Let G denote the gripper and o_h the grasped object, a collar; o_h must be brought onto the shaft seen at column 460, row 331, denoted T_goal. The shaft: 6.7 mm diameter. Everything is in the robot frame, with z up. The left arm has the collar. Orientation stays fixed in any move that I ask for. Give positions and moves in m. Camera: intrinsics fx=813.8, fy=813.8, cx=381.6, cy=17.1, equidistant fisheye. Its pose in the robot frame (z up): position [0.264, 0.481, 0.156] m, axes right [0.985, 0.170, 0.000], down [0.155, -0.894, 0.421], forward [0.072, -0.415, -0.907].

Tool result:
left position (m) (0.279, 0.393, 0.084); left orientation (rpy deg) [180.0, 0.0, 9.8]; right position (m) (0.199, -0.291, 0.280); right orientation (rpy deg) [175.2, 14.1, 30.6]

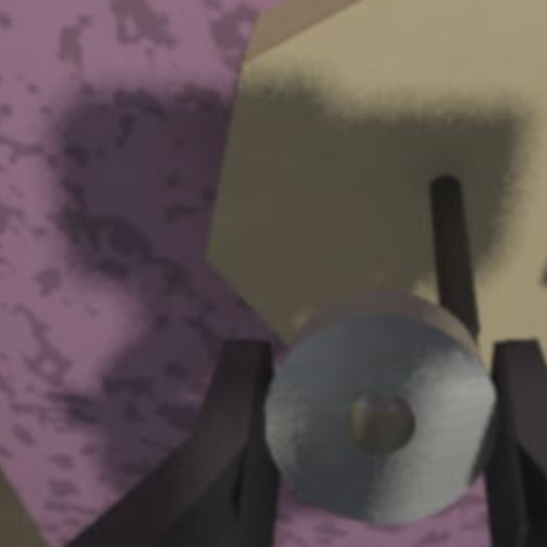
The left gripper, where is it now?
(0.279, 0.393, 0.084)

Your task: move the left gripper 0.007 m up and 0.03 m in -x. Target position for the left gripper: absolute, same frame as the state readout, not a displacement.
(0.249, 0.393, 0.091)

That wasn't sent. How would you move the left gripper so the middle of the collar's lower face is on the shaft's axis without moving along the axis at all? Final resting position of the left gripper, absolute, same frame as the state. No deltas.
(0.293, 0.387, 0.084)
